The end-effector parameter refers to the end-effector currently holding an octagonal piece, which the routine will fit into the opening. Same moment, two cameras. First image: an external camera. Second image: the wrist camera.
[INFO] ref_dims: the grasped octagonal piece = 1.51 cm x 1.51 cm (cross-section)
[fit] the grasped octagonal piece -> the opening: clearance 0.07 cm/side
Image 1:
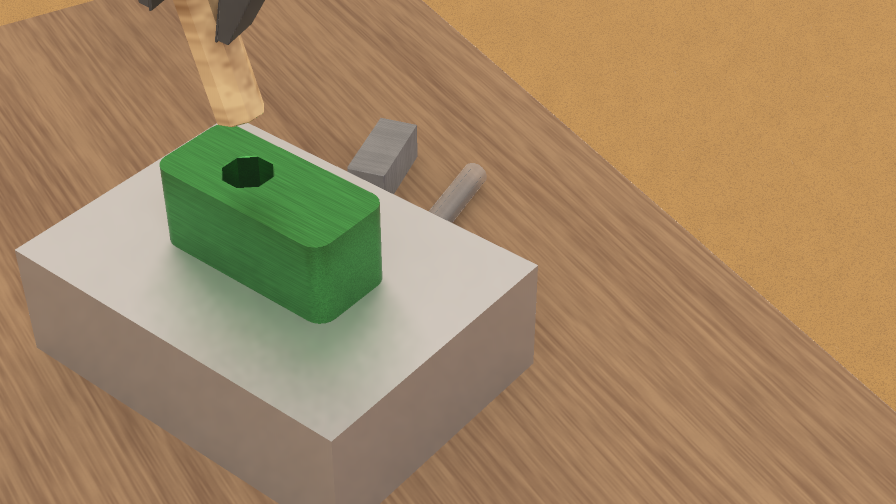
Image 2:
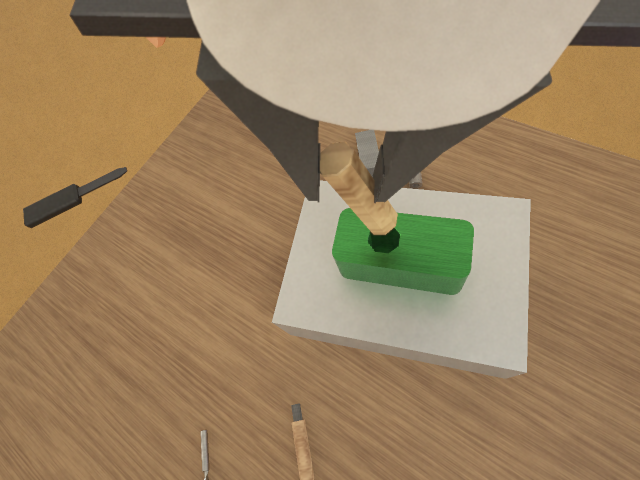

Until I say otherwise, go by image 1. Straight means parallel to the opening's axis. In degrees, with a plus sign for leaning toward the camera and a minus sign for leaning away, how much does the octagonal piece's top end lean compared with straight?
-11°

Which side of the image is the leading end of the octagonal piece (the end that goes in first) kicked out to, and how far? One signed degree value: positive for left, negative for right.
-13°

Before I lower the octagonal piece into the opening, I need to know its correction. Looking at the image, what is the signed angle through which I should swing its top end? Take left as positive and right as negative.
-13°
